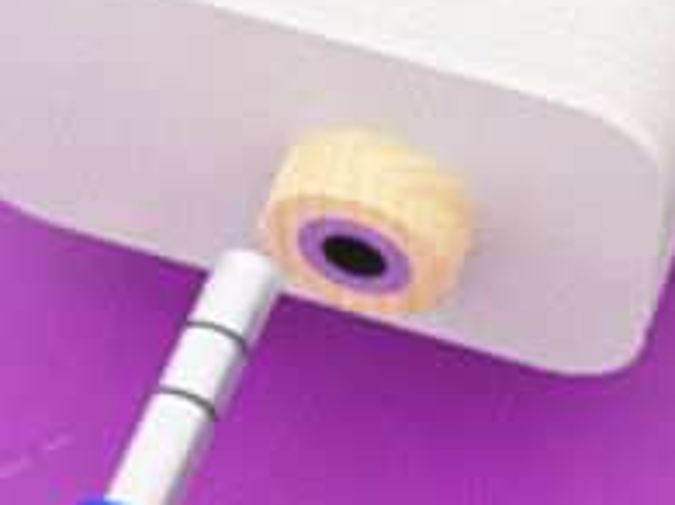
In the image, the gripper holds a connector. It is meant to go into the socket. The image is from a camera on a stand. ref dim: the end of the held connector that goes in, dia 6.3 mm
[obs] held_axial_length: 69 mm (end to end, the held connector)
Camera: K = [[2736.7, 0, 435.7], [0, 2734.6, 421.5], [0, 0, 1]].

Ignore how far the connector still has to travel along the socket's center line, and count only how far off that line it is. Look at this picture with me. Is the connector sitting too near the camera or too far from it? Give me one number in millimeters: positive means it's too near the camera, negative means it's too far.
+4.0 mm

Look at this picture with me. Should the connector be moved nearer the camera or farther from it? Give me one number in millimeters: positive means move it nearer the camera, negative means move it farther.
-4.0 mm

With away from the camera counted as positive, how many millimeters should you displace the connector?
4.0 mm

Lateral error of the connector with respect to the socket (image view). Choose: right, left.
Left
